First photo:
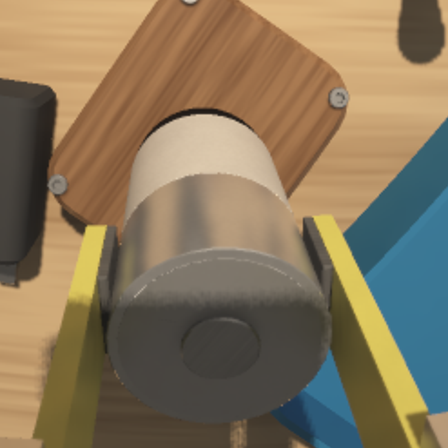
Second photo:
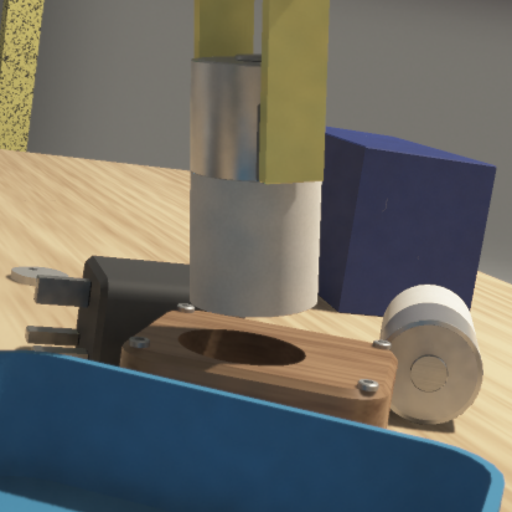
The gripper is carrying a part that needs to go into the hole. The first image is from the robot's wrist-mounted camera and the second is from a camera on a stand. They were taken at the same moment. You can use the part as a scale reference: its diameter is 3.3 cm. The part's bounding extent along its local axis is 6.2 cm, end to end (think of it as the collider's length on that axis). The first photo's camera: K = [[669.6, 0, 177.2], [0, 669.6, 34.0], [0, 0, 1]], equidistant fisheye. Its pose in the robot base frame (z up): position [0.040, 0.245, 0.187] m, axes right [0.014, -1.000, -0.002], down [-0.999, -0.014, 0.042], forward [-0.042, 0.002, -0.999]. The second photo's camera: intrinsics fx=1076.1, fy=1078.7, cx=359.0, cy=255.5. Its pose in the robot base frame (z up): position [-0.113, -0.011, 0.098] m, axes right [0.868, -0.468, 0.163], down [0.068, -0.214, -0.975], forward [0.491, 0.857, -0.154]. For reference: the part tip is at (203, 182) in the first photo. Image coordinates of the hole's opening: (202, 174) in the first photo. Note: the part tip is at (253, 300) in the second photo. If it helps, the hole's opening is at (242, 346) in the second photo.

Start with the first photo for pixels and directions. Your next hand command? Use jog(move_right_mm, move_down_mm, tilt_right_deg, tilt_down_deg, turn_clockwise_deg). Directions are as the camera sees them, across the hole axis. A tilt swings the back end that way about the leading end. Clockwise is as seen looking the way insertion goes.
jog(0.2, 1.3, 0, -8, 0)
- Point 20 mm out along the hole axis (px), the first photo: (205, 197)
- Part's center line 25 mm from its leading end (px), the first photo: (208, 233)
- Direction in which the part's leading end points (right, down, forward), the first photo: [-0.01, -0.18, 0.98]
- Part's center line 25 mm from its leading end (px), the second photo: (255, 205)
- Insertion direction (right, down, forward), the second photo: [-0.16, 0.97, 0.15]
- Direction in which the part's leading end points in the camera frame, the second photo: [-0.04, 0.97, 0.23]
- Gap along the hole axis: 12.5 mm
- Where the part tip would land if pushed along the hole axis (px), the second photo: (246, 346)
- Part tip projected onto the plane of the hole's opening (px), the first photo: (201, 169)
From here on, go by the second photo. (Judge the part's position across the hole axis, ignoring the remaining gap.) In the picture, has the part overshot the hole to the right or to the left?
It has overshot to the right.
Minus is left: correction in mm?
-1.1 mm
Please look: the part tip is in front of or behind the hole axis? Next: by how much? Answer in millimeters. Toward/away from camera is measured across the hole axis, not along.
0.7 mm behind
